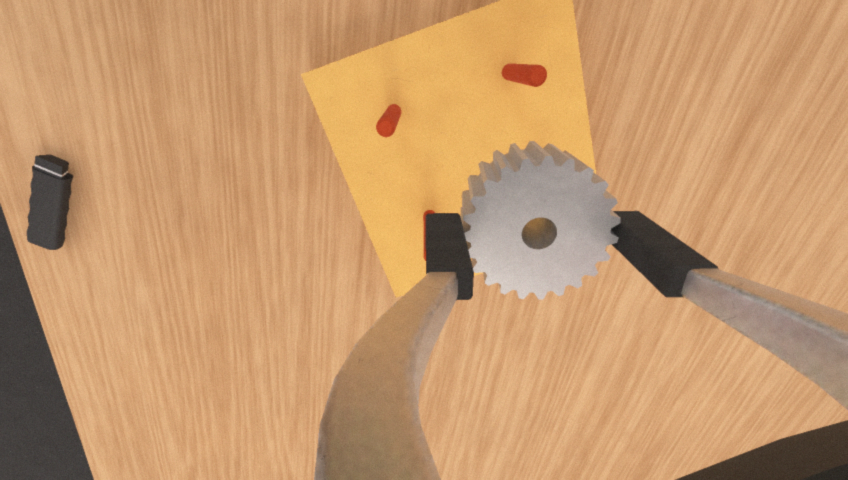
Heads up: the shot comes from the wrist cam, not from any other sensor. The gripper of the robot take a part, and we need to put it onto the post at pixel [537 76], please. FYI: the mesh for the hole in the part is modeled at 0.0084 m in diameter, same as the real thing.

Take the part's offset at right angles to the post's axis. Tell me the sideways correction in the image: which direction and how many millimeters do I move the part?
Right, 7.4 mm

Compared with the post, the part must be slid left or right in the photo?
Right

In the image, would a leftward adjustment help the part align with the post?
No

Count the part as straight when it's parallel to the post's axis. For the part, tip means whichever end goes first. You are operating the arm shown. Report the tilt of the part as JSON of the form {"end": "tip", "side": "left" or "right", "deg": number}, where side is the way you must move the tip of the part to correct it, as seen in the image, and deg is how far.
{"end": "tip", "side": "left", "deg": 4}

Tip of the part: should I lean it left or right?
Left.

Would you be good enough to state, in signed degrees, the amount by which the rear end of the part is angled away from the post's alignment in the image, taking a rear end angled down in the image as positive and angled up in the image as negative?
-2°

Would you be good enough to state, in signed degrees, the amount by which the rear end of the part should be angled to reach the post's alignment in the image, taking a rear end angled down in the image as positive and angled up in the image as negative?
+2°

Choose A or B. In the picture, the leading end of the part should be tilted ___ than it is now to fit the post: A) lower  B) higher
B

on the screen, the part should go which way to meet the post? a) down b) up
b

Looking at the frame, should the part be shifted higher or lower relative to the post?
Higher
